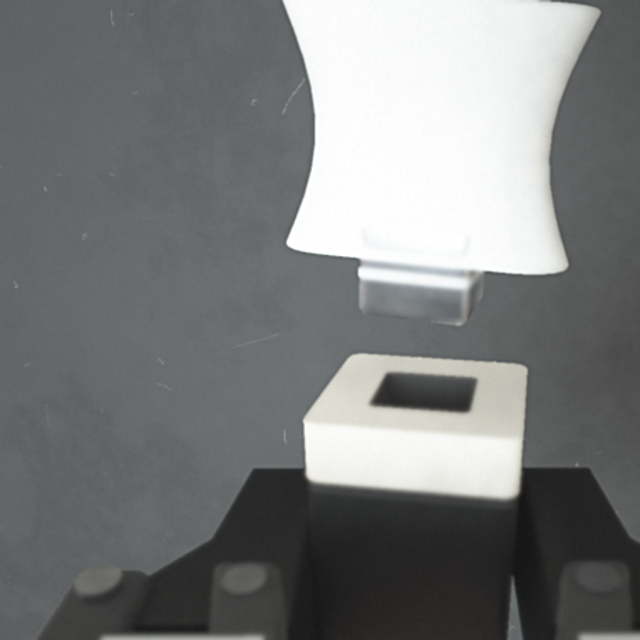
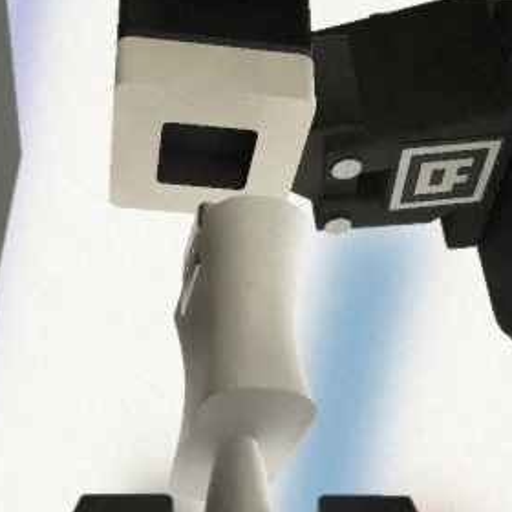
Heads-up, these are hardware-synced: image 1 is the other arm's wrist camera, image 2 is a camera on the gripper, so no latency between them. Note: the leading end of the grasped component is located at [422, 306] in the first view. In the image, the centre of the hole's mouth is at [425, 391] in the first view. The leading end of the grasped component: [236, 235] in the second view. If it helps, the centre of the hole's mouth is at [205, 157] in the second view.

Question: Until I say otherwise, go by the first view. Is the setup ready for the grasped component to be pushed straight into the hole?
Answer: No. Tilt the grasped component's tail end 2 deg left, pivoting on its tip. Turn it 5 deg counterclockwise, as seen from its tail end. Move the grasped component 3.8 mm farther from the camera. Then guide it straight in.
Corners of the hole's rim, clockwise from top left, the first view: [386, 371], [478, 377], [470, 414], [366, 406]
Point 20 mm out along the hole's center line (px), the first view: [428, 224]
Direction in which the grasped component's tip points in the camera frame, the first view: [-0.06, 0.92, 0.39]
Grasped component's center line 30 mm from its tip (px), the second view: [236, 455]
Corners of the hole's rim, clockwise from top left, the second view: [162, 121], [259, 130], [244, 190], [155, 183]
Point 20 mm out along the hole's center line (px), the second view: [204, 290]
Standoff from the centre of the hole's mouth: 11.7 mm
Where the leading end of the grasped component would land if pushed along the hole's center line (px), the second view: [235, 160]
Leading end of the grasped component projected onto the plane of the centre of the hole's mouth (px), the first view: [421, 403]
